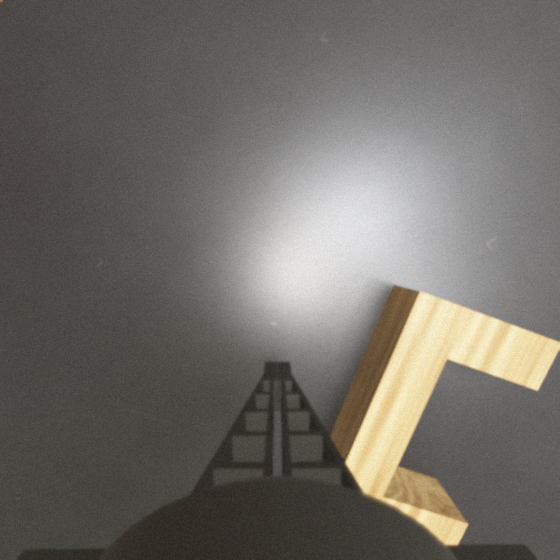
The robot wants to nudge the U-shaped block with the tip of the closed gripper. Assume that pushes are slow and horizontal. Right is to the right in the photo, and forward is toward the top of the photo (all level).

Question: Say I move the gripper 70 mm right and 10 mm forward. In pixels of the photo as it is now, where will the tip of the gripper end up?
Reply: (407, 356)

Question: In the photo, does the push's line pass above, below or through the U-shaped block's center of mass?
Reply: Above it

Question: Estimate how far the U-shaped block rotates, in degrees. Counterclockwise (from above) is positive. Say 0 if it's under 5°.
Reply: -17
